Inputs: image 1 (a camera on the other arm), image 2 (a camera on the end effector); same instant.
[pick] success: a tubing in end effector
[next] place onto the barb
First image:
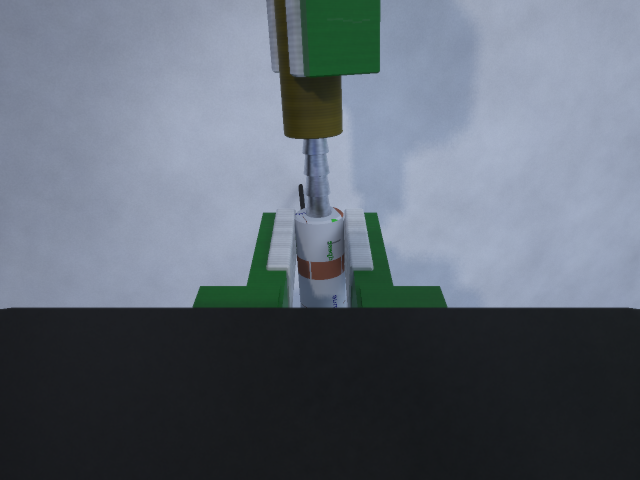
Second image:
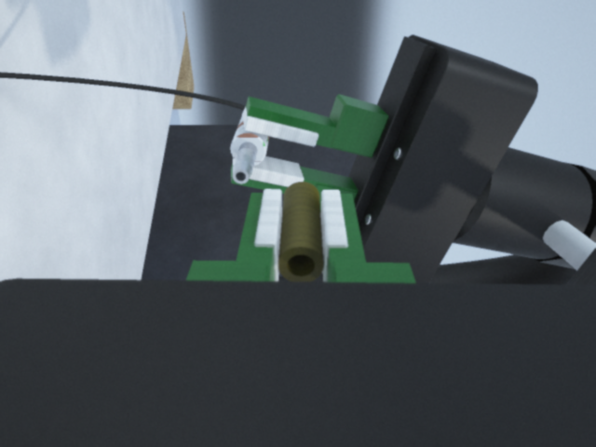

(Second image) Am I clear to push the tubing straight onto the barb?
No. Move the tubing 24.0 mm left and 3.0 mm toward the camera. Then push it straight on.
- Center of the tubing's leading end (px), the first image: [313, 133]
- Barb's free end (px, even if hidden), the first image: [314, 131]
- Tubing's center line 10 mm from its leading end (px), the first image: [311, 88]
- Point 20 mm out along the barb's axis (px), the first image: [310, 56]
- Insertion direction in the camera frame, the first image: [0.05, 0.92, 0.40]
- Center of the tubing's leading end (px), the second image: [301, 197]
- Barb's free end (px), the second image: [240, 176]
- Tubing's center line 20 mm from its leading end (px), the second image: [301, 225]
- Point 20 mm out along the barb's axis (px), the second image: [233, 202]
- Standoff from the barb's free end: 3.6 mm
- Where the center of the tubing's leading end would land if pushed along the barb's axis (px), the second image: [301, 192]
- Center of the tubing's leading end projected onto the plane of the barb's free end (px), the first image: [314, 149]
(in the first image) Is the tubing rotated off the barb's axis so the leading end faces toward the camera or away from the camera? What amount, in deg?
0 deg
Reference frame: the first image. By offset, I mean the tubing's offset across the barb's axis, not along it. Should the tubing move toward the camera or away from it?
away
